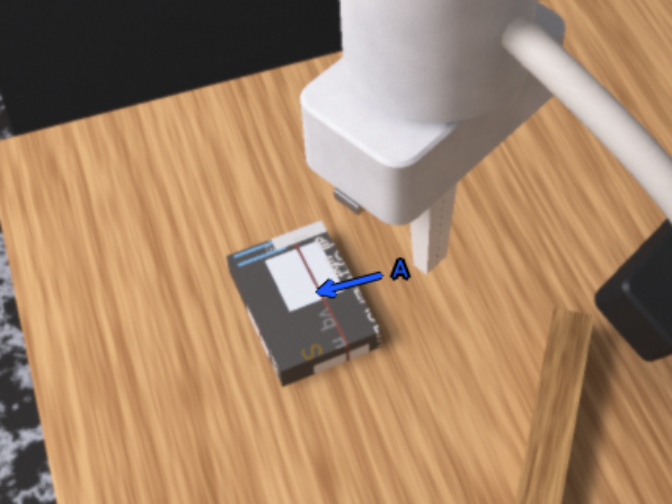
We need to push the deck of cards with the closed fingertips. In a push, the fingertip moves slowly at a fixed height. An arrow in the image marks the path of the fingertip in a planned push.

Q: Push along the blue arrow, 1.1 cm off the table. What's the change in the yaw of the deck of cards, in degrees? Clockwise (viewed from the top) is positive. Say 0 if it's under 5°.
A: 0
